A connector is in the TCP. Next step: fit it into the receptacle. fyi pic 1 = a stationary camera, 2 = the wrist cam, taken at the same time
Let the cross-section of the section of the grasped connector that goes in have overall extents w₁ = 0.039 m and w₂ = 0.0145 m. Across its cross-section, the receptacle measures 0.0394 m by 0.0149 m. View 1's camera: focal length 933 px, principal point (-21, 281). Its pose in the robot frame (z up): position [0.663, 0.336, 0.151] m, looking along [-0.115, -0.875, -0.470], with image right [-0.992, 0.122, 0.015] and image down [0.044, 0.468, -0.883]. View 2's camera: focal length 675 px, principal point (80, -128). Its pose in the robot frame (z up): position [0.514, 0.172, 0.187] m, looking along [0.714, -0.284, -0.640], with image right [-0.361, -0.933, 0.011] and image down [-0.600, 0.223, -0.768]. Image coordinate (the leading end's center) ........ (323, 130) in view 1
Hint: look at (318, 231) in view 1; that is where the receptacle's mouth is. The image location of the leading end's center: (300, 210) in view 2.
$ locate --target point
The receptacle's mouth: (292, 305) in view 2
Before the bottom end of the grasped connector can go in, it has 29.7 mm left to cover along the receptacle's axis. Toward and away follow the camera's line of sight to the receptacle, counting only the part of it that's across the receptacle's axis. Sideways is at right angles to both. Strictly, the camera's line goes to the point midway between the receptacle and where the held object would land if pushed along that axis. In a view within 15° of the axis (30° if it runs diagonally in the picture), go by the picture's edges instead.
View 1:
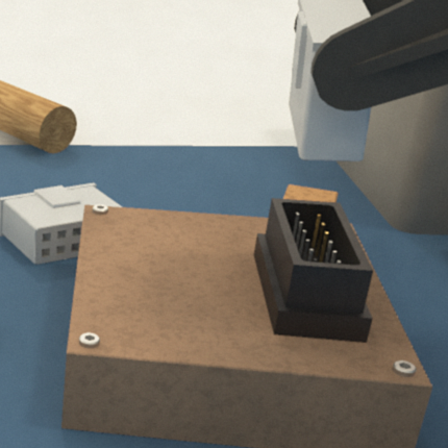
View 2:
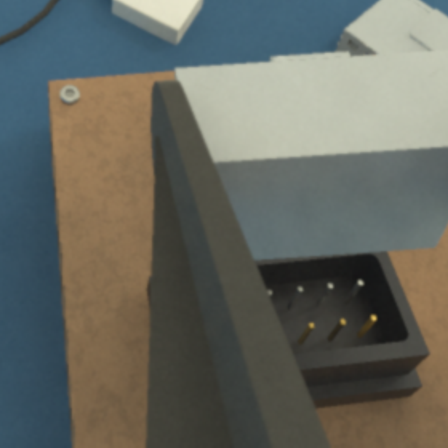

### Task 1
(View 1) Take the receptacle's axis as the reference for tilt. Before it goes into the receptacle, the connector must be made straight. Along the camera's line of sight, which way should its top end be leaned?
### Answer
Away from the camera
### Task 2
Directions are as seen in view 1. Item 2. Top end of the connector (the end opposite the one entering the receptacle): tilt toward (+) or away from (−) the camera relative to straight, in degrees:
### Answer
4°
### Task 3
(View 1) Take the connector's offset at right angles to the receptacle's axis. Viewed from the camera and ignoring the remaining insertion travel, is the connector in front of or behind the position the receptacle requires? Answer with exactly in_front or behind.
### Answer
in_front
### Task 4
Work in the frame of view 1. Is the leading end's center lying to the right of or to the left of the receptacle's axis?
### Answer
left
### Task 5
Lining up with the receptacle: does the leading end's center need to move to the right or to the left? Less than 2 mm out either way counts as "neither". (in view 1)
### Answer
right
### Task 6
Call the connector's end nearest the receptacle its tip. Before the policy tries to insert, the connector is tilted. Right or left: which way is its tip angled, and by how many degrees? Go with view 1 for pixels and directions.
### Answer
Right, 3 degrees
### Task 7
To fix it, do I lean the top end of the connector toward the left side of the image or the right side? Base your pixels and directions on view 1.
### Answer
Right side
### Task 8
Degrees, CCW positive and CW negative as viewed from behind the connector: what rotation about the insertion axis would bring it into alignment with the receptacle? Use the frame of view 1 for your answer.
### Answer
3°
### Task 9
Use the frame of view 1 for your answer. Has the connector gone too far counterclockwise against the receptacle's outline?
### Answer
No
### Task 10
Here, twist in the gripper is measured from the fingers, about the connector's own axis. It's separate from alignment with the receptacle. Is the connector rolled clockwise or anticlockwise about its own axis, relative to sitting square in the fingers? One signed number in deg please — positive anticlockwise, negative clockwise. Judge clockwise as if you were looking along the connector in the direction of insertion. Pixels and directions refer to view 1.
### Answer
0
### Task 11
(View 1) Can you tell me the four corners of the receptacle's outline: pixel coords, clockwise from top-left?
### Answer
(280, 201), (333, 205), (361, 265), (301, 261)
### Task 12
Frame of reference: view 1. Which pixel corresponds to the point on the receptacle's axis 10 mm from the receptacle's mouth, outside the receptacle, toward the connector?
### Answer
(325, 197)
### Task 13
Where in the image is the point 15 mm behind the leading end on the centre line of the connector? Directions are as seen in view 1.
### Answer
(330, 73)
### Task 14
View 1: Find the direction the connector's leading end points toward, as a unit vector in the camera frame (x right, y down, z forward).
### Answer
[0.06, 0.86, 0.51]
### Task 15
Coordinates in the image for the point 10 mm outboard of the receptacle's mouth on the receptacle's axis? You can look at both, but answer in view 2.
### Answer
(304, 285)
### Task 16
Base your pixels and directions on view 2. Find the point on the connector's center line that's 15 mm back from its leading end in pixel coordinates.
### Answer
(314, 159)
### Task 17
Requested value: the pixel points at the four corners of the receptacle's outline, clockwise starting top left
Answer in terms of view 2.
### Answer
(180, 273), (376, 252), (411, 340), (198, 365)
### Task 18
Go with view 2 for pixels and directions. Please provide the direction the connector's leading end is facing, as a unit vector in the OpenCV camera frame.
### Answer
[0.06, 0.81, 0.59]
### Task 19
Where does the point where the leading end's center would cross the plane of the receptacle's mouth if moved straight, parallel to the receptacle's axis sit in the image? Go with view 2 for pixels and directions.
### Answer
(266, 279)
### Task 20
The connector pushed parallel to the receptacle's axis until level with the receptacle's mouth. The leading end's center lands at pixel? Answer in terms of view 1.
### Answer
(302, 235)
